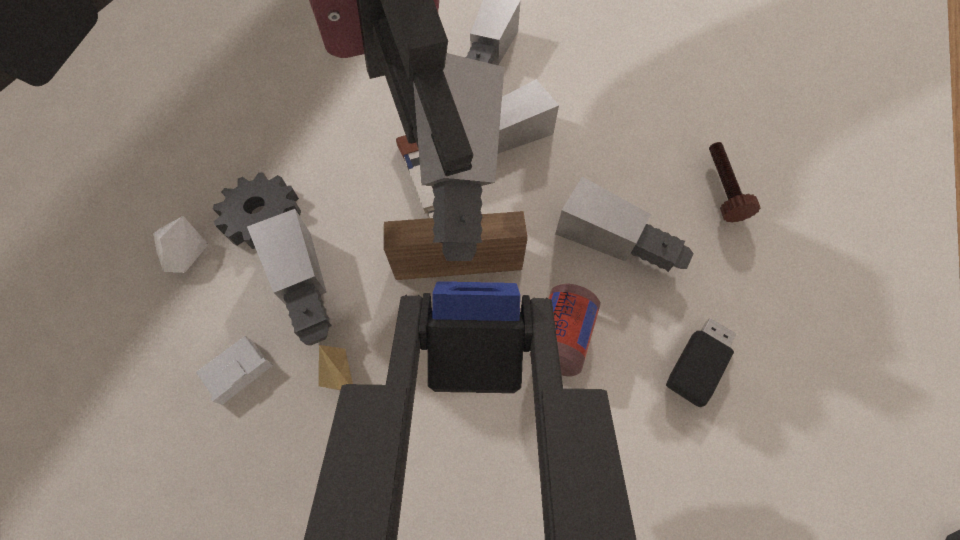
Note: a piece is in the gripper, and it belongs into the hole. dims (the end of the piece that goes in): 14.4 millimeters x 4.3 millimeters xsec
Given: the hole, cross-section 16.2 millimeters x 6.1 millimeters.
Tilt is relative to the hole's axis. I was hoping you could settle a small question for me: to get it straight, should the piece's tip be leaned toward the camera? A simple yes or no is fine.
No

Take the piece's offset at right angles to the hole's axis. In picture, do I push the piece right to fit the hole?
Yes

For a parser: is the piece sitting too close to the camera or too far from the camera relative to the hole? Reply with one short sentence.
It is too far from the camera.

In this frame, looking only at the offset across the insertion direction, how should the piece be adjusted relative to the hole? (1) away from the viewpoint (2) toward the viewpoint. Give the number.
2

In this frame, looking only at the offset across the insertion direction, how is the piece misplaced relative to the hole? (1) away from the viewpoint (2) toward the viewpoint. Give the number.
1
